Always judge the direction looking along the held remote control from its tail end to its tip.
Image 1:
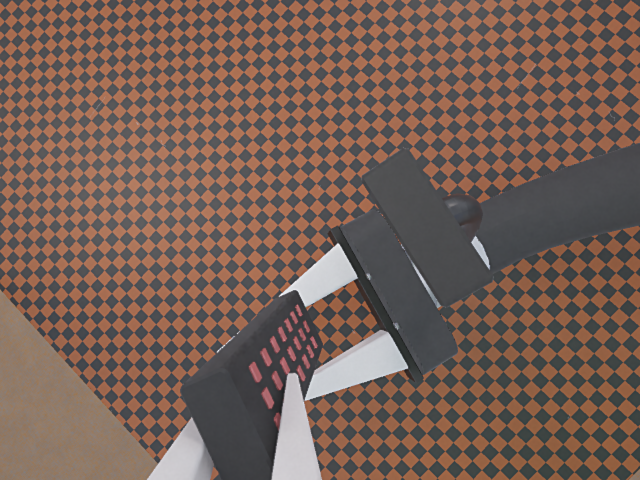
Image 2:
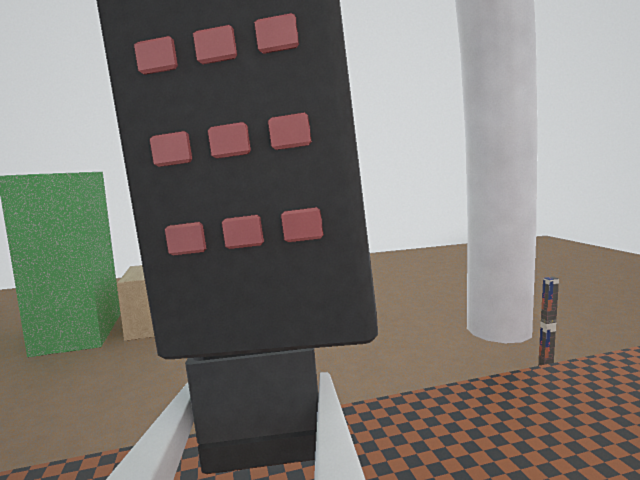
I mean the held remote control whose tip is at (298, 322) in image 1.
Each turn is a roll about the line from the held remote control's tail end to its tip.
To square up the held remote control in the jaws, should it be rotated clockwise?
yes
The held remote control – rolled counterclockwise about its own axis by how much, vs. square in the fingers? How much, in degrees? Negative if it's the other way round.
22
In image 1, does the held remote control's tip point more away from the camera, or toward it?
away
